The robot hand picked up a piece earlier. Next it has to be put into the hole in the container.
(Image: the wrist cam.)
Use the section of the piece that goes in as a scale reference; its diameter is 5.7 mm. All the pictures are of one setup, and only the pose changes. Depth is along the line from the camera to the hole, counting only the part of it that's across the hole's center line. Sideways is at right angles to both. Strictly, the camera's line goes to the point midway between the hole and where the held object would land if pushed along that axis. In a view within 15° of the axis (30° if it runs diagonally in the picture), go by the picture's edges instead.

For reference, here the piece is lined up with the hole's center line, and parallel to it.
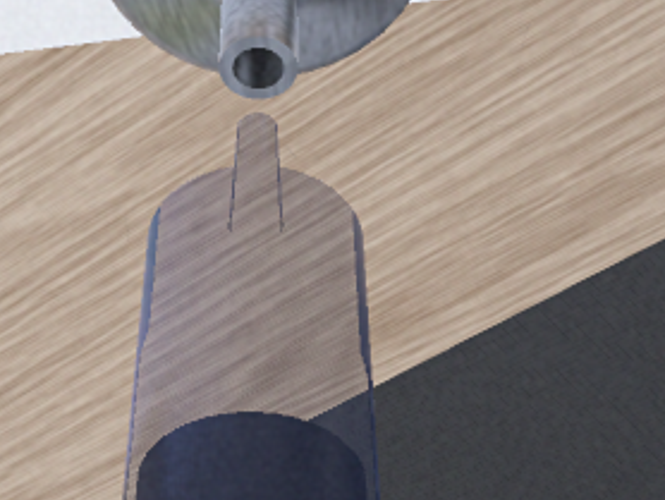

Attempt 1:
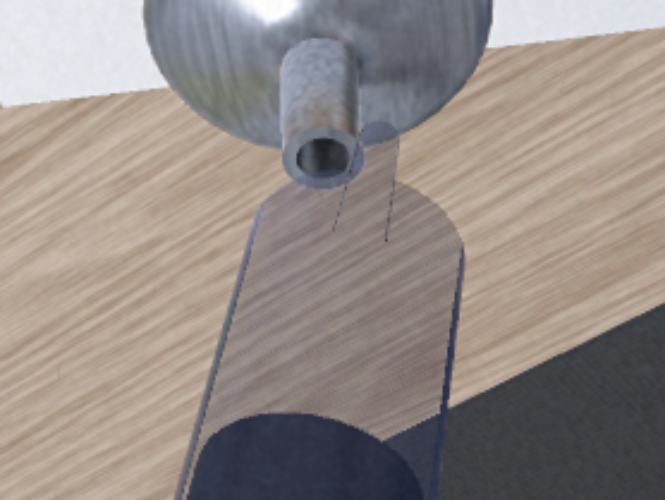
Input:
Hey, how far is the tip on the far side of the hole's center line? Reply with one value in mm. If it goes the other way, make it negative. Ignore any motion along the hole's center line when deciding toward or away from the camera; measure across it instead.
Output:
-3
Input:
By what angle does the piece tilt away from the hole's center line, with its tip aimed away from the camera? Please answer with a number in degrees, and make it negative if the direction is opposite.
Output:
1

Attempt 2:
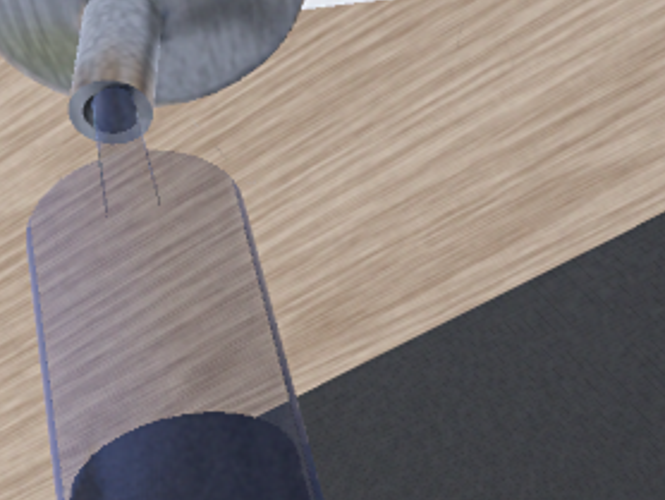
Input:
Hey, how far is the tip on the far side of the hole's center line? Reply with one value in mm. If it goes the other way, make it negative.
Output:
-2
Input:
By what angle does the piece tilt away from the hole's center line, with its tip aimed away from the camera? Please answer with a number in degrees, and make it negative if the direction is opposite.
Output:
-1

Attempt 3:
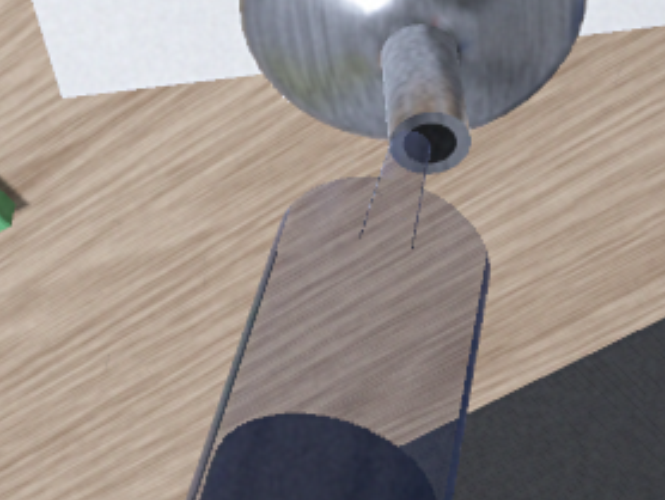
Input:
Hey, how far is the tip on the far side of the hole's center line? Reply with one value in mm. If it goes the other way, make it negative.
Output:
-3
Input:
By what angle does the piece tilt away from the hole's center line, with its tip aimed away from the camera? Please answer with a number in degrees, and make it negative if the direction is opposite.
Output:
3

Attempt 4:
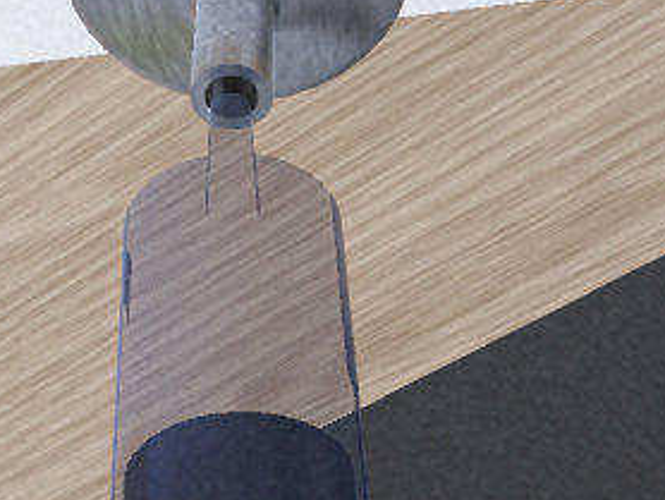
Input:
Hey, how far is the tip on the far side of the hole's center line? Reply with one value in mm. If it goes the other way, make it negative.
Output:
0
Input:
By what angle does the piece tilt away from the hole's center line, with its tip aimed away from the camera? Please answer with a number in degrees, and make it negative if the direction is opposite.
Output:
-3

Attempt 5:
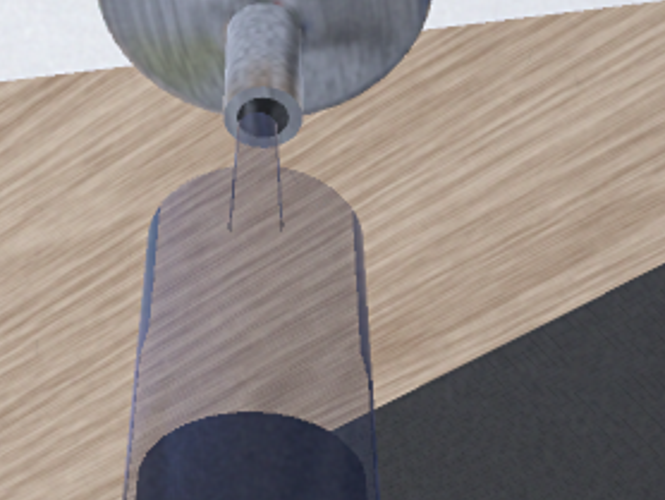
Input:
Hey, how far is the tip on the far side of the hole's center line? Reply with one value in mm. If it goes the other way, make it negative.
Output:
-4
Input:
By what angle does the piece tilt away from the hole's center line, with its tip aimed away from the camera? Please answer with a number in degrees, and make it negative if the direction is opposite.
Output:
0

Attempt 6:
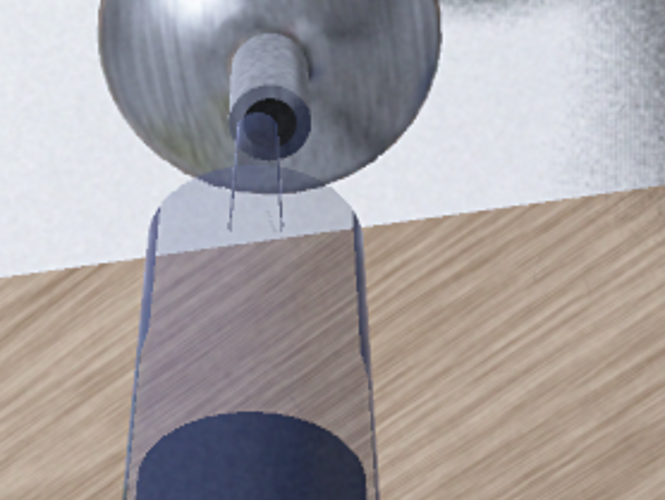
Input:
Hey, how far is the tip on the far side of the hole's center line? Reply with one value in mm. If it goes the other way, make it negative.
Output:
0
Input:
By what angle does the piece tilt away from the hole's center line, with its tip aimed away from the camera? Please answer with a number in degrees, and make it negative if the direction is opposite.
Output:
-16

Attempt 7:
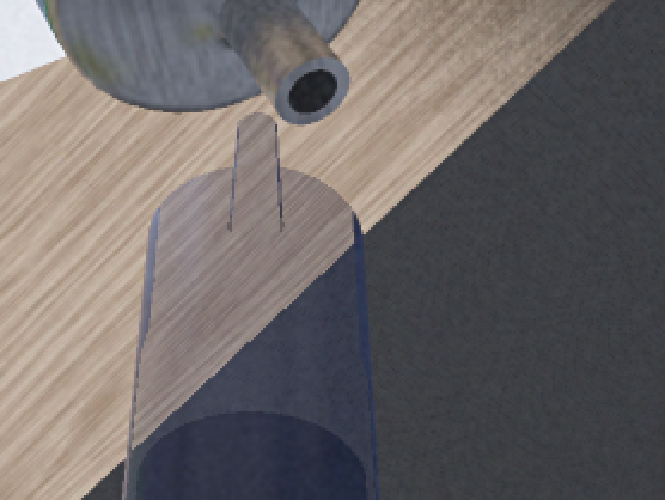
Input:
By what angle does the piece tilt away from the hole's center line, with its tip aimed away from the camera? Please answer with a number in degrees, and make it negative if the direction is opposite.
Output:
12
